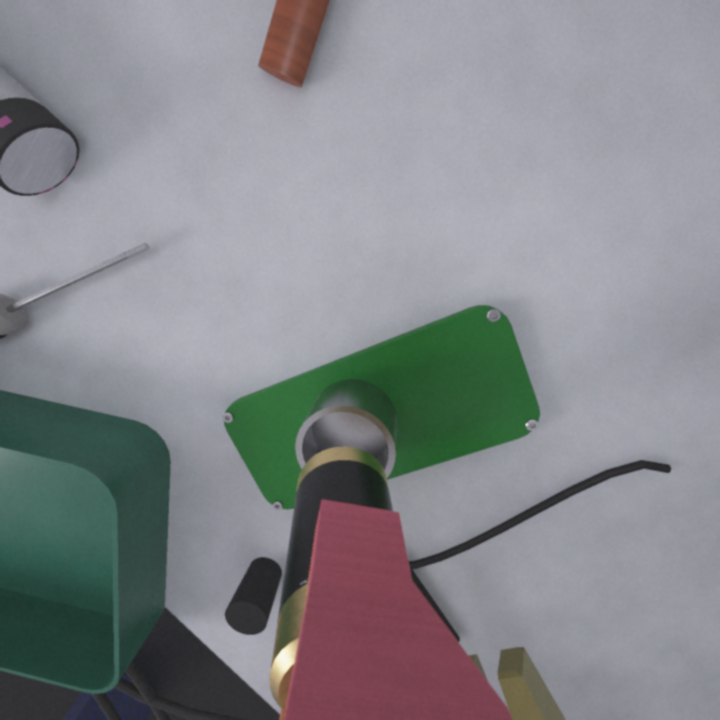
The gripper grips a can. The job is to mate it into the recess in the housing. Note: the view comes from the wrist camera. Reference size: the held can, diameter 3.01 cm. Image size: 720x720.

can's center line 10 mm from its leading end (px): (343, 501)
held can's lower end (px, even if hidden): (342, 482)
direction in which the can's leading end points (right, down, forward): [-0.06, -0.32, 0.94]
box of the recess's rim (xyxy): [302, 412, 388, 489]
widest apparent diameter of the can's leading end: 76 px
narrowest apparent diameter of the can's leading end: 64 px

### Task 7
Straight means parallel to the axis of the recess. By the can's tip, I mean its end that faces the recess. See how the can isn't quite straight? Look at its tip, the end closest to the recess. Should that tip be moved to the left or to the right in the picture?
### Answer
Right

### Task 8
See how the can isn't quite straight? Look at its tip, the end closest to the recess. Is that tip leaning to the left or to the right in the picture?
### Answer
Left
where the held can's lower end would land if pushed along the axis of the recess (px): (349, 453)
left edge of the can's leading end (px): (304, 475)
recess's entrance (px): (344, 452)
